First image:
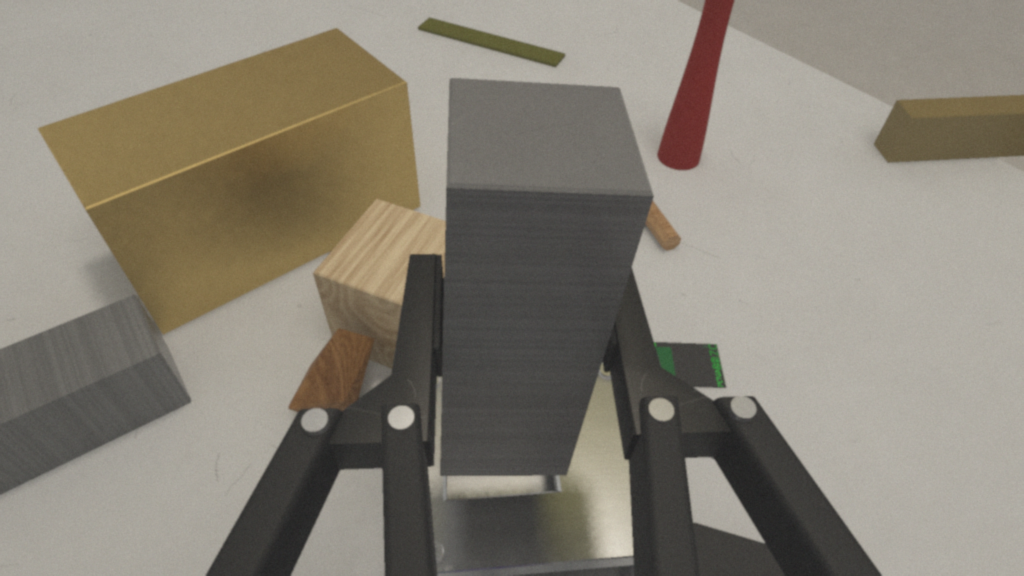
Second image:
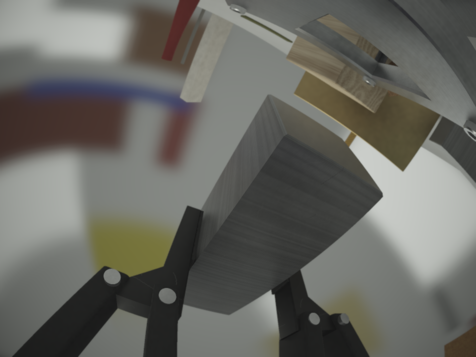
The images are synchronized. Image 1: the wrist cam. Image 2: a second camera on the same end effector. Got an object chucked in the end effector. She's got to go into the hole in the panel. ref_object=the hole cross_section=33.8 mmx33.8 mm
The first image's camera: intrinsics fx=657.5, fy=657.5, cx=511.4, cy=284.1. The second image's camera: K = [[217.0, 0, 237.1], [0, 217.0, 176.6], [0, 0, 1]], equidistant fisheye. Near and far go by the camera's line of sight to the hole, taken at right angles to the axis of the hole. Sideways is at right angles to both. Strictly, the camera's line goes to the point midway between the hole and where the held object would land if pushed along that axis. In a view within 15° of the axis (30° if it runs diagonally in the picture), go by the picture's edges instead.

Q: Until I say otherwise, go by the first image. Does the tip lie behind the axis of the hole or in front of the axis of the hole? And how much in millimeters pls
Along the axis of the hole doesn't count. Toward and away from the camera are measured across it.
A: In front, 7.7 mm
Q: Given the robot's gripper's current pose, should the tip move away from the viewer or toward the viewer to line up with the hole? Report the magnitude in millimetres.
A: Away, 7.7 mm
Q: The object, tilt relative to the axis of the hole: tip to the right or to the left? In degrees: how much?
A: Left, 4°
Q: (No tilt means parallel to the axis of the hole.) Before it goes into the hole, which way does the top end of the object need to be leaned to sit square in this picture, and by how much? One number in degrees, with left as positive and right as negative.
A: 4°
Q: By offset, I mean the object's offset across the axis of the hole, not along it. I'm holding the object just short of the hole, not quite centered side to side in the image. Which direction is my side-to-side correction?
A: Leftward.
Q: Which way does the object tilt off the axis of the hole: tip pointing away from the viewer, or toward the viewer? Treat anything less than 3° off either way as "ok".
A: ok
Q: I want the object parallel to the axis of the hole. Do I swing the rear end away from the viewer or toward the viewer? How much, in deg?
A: Toward, 2°
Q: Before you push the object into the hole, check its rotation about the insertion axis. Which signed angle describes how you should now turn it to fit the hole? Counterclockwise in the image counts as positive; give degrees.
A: +2°
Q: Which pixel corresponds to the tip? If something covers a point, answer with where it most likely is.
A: (501, 421)
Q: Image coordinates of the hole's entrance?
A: (498, 442)
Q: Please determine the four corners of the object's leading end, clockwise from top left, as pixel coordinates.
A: (444, 374), (552, 375), (563, 474), (442, 475)
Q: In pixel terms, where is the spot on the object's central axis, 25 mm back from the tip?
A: (508, 368)
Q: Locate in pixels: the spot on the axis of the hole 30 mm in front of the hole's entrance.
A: (499, 391)
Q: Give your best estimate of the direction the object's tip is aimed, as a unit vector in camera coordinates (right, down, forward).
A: [-0.09, 0.69, 0.72]
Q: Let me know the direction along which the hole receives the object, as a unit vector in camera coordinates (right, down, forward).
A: [-0.02, 0.66, 0.75]
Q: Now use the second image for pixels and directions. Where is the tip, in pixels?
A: (323, 136)
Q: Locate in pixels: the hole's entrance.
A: (357, 55)
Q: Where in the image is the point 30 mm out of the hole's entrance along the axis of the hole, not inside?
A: (311, 135)
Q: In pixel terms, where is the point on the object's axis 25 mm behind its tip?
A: (277, 196)
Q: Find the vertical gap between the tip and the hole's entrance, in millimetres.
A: 26.8 mm
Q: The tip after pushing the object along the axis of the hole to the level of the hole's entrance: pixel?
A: (370, 56)
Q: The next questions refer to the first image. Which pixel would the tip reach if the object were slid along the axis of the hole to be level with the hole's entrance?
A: (500, 465)
